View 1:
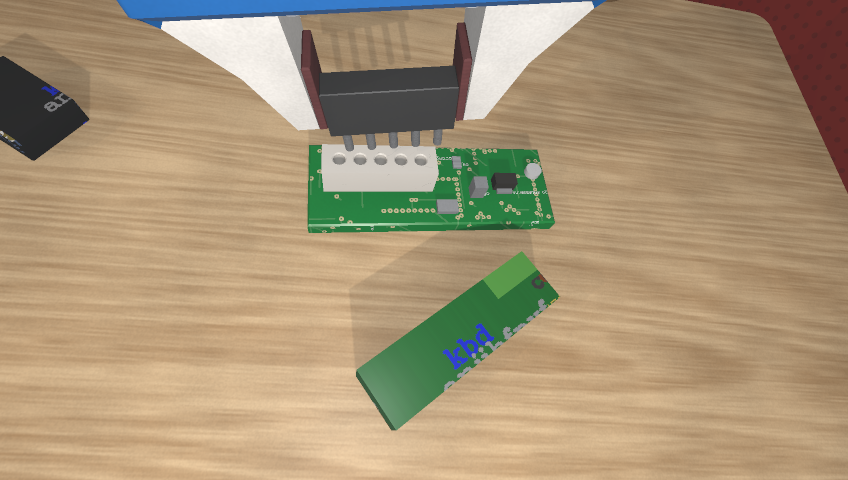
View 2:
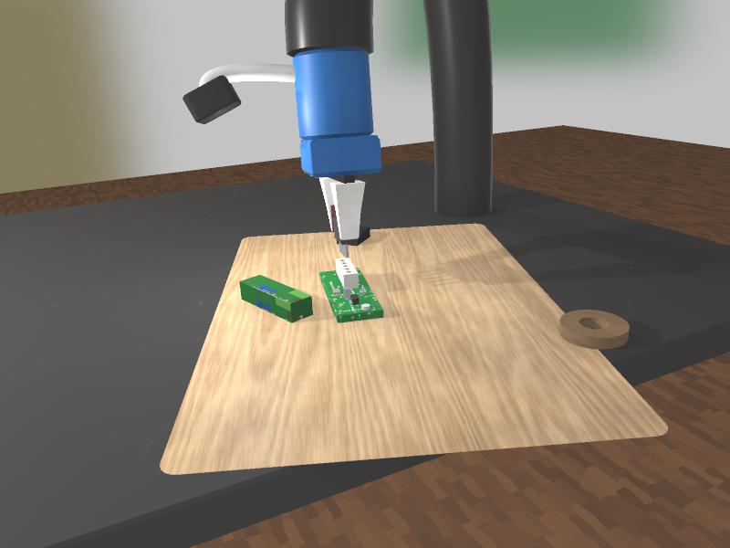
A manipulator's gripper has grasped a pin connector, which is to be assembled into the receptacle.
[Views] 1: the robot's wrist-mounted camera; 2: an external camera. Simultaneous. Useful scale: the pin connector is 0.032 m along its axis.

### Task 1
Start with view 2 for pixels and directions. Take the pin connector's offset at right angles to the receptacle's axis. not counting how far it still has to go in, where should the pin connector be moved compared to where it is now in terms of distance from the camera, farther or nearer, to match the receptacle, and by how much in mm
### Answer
farther, 4.1 mm
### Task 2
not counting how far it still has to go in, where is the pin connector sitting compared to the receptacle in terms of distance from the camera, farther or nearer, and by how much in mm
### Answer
nearer, 4.1 mm
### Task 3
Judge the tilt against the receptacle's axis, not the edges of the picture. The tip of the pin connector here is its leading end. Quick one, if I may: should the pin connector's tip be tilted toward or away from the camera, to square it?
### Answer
Away
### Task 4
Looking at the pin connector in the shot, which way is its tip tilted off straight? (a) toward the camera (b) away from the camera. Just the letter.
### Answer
a
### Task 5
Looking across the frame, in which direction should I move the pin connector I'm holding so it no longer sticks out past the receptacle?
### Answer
To the right.
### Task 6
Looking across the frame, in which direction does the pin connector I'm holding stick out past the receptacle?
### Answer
To the left.
